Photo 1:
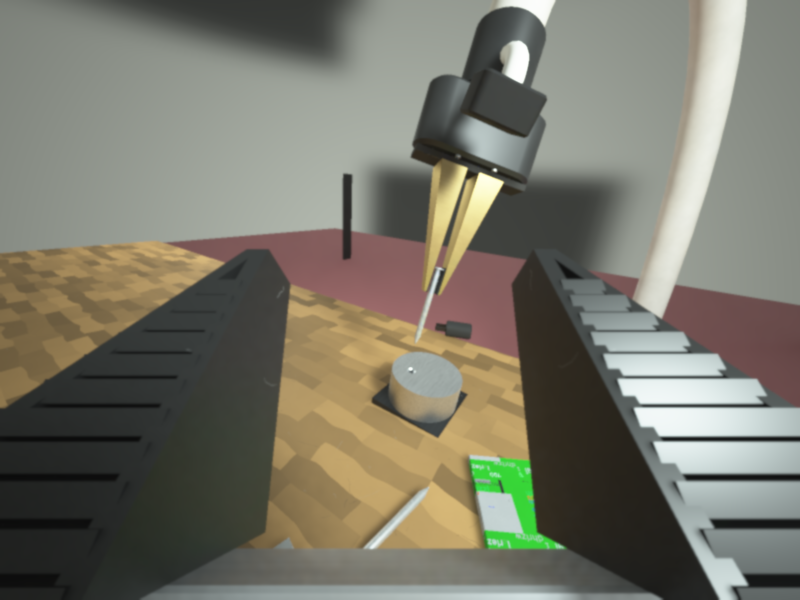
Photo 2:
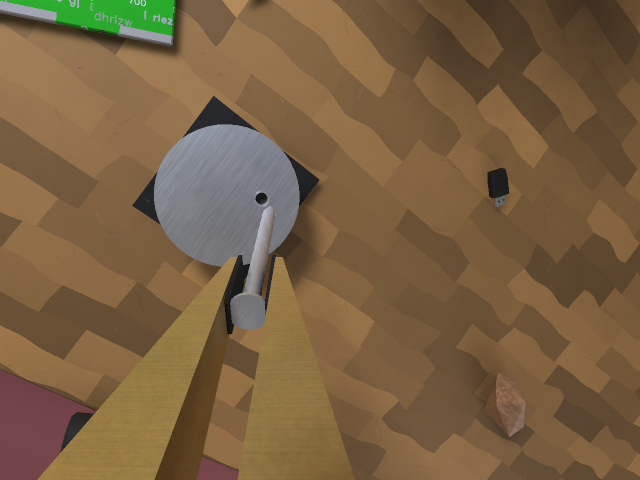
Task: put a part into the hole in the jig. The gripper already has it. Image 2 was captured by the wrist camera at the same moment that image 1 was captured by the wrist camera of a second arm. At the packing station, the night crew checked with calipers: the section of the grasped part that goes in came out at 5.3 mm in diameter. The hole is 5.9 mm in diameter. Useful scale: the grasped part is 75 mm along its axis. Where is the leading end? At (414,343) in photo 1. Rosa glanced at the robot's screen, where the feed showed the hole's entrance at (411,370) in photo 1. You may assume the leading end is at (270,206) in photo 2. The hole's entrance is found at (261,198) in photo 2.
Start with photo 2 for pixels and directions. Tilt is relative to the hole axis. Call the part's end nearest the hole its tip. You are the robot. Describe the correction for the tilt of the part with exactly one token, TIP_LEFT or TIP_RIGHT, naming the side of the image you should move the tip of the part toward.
TIP_LEFT
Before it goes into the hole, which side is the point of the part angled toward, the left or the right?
It's angled toward the right.
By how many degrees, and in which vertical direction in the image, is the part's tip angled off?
15° up
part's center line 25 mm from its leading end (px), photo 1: (422,318)
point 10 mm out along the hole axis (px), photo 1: (413,362)
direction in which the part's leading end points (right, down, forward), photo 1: [-0.29, 0.95, 0.09]
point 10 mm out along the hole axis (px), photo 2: (263,201)
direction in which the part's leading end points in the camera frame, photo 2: [-0.01, -0.43, 0.90]
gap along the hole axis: 31 mm
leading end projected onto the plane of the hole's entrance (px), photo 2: (264,199)
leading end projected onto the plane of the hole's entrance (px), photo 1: (409,370)
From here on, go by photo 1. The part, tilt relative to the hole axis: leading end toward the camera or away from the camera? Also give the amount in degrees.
17 degrees toward
